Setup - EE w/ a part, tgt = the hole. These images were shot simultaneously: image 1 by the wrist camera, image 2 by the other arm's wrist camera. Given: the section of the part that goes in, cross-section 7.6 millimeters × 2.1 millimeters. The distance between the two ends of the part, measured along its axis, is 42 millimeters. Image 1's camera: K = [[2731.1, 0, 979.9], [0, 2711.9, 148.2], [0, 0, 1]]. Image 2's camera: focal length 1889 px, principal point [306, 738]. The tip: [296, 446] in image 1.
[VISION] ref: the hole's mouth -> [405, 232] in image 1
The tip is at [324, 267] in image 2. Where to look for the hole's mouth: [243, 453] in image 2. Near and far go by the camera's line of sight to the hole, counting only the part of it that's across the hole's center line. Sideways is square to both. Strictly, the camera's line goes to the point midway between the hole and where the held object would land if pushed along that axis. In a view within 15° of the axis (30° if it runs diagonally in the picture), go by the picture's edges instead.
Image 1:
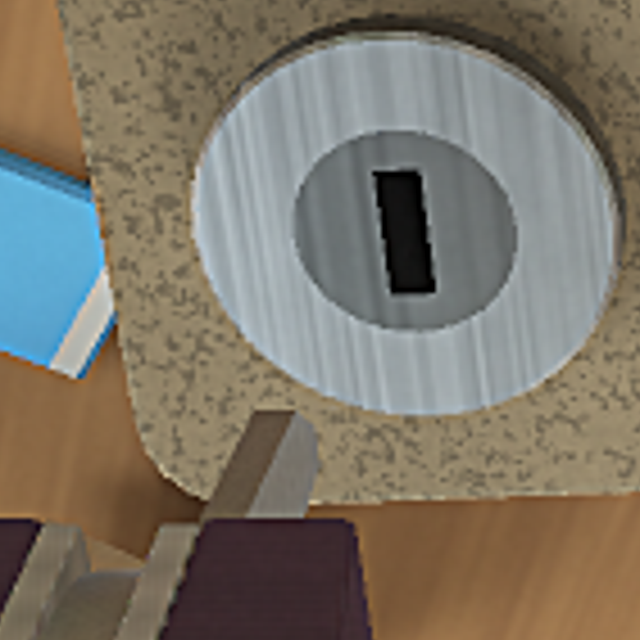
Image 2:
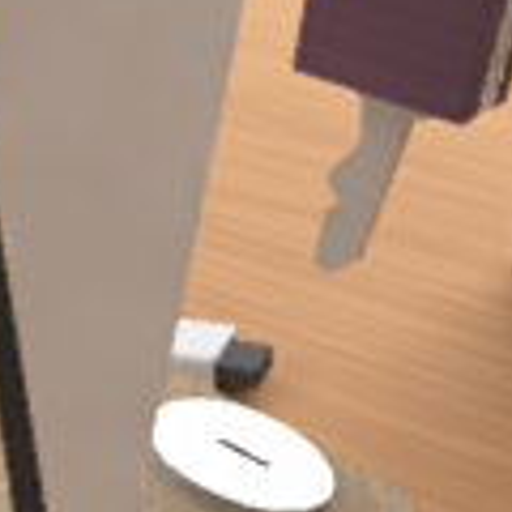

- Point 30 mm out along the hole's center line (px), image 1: [290, 480]
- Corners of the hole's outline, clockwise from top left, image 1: [372, 170], [420, 168], [437, 293], [390, 295]
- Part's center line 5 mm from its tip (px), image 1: [273, 497]
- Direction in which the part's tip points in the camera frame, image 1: [0.00, -0.41, 0.91]
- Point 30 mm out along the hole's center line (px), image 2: [323, 250]
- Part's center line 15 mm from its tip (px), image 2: [366, 155]
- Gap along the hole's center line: 2.8 cm
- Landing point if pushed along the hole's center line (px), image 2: [249, 456]
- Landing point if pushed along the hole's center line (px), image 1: [403, 219]

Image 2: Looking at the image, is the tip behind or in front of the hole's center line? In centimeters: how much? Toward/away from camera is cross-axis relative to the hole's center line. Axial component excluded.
0.0 cm

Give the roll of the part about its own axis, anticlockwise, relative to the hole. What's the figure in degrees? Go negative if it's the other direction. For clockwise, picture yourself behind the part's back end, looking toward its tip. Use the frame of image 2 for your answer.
-2
